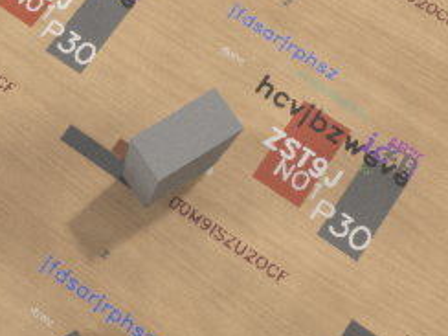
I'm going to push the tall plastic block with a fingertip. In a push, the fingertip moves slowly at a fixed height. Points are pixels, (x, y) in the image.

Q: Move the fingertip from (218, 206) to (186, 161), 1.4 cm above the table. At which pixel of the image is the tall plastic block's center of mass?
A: (176, 153)

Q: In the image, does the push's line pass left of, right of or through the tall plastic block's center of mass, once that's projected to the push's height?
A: Right of it

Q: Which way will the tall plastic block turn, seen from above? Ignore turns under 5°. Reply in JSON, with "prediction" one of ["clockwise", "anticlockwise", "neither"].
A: {"prediction": "anticlockwise"}
